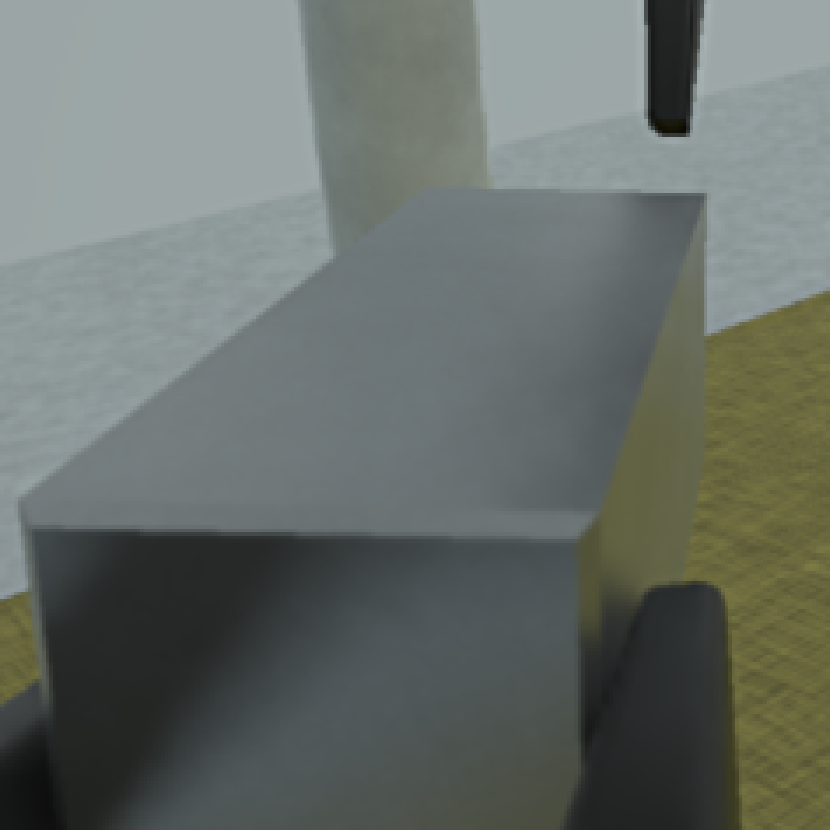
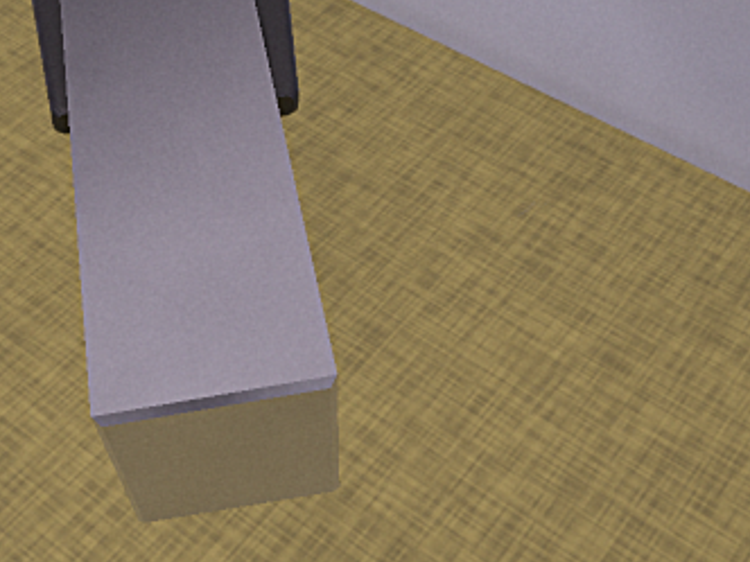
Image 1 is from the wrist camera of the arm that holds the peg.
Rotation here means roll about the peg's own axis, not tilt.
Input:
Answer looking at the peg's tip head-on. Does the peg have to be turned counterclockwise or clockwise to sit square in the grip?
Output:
clockwise

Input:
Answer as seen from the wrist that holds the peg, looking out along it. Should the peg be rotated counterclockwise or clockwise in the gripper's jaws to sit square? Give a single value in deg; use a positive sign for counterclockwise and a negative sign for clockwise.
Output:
7

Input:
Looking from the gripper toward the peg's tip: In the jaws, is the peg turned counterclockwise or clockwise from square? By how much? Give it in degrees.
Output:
clockwise, 7°

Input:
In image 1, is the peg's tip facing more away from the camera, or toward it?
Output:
away

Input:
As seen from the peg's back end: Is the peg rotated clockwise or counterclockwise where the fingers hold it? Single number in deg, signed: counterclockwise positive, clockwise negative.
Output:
-7
